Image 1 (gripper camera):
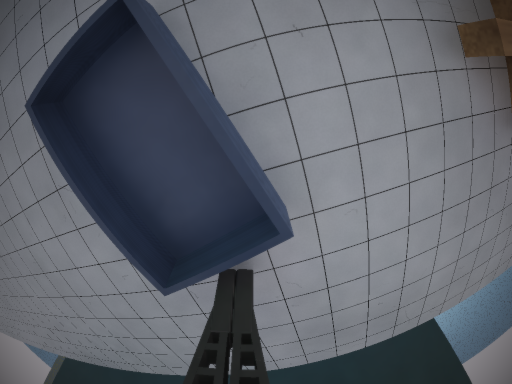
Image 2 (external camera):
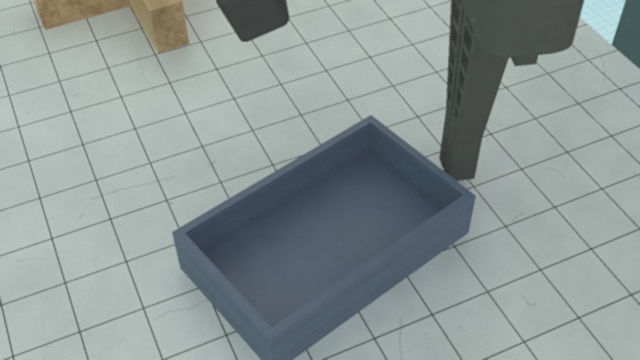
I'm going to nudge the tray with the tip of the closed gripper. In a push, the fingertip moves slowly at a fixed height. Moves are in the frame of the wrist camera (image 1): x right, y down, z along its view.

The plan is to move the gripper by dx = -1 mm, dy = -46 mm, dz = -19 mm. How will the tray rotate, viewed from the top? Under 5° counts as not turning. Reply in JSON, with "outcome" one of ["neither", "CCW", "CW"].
{"outcome": "CCW"}
